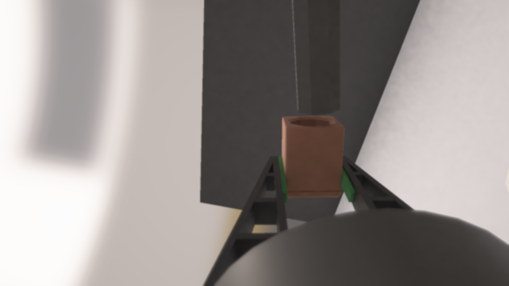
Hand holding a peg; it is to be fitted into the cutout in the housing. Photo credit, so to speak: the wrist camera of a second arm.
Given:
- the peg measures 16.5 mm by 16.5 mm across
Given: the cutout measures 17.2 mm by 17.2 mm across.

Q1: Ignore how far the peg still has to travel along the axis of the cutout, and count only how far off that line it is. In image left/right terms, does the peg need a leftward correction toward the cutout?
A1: Yes

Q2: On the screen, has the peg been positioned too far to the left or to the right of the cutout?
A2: It has been positioned too far to the right.

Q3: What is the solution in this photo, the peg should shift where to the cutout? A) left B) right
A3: A

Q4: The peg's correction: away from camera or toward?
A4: Away from the camera.

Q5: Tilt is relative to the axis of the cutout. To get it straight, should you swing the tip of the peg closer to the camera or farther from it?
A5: closer

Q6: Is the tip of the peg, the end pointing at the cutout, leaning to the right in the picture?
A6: Yes

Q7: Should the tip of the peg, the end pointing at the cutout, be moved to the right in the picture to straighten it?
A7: No
